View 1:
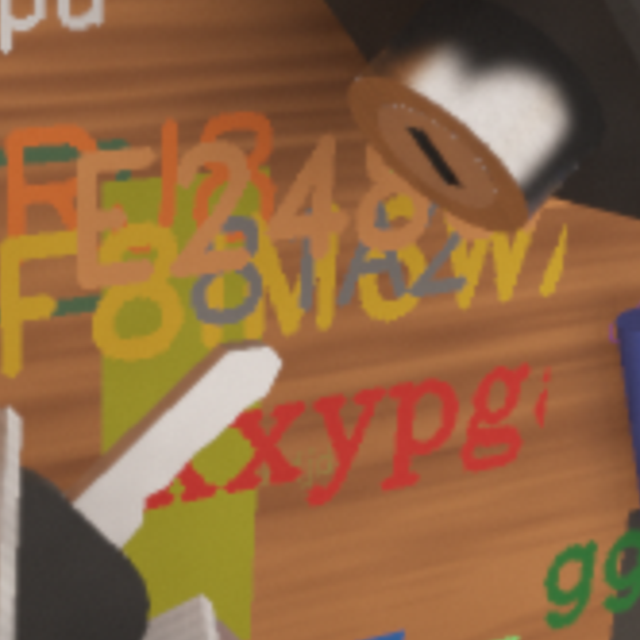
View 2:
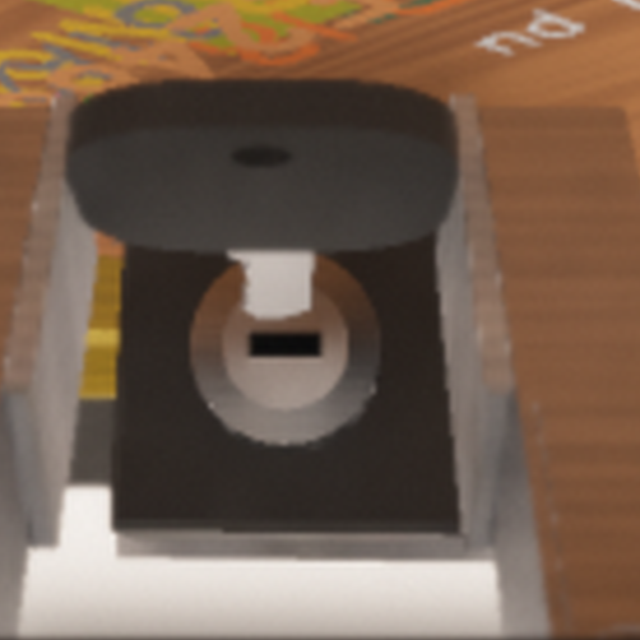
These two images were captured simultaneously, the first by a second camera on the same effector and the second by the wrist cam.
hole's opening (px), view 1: (435, 156)
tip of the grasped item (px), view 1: (269, 350)
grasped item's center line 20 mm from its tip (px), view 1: (111, 504)
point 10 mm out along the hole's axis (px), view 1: (362, 237)
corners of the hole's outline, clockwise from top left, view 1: (404, 125), (424, 129), (464, 188), (445, 183)
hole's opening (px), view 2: (285, 344)
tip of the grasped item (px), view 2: (270, 304)
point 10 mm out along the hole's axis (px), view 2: (282, 328)
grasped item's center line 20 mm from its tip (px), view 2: (266, 240)
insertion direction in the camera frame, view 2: [0.02, 0.39, 0.92]
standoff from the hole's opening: 23 mm
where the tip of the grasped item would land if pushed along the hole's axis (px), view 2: (277, 343)
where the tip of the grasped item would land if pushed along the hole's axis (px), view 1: (438, 162)

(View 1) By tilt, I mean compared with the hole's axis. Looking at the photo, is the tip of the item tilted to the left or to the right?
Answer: To the right.

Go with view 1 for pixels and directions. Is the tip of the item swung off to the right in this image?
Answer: Yes.

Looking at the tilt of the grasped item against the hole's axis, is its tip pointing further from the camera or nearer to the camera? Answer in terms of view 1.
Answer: nearer

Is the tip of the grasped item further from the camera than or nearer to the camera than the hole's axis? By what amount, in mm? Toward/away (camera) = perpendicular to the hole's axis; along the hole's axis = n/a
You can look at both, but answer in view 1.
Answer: 0 mm

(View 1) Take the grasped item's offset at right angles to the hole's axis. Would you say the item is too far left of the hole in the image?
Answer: No

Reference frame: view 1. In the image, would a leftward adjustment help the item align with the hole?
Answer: Yes

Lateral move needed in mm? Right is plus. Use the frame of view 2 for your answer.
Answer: 1 mm

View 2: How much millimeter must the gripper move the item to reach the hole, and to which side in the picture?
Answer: 1 mm to the right
